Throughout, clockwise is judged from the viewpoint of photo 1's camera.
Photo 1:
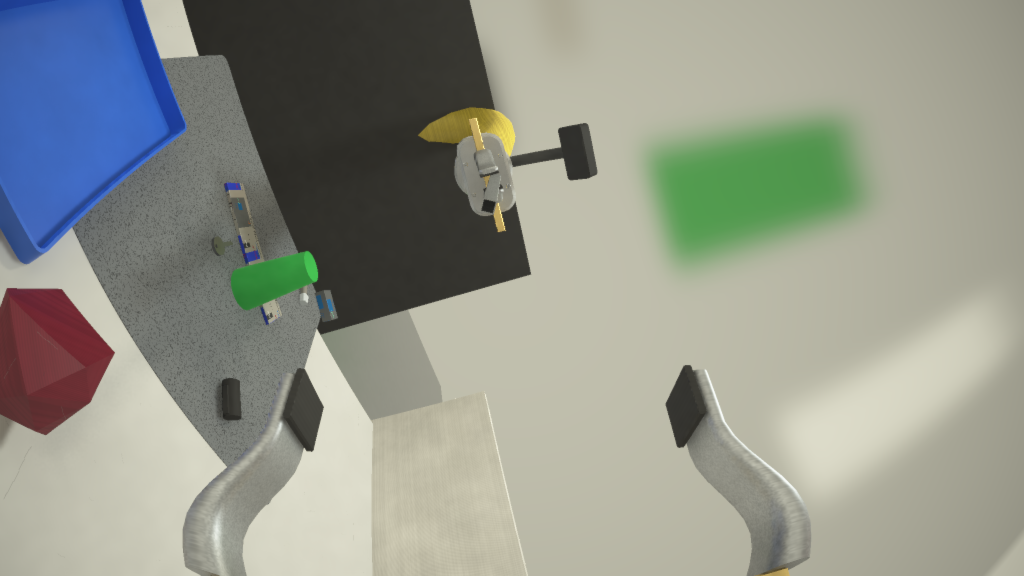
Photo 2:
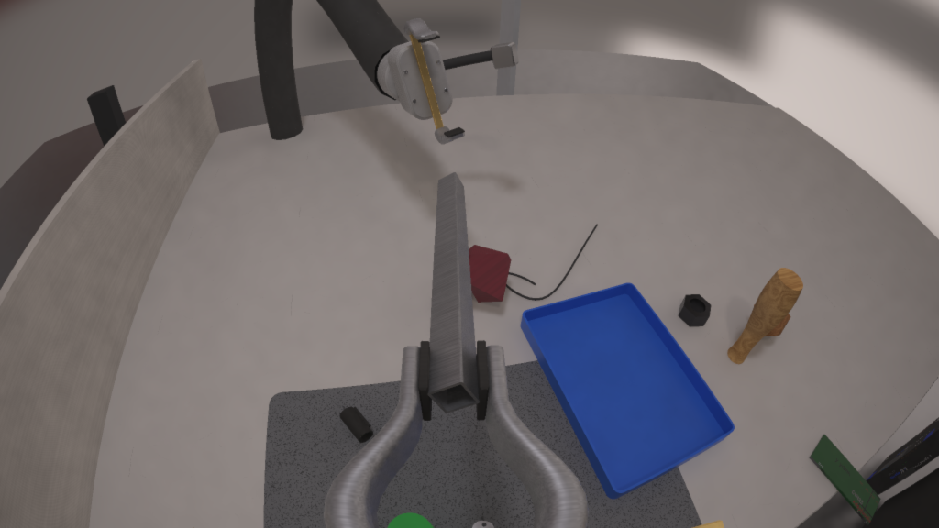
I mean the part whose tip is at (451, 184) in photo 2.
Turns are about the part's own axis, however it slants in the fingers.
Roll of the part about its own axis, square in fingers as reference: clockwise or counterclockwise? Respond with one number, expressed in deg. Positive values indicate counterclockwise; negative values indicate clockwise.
-28
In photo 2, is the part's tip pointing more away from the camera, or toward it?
away
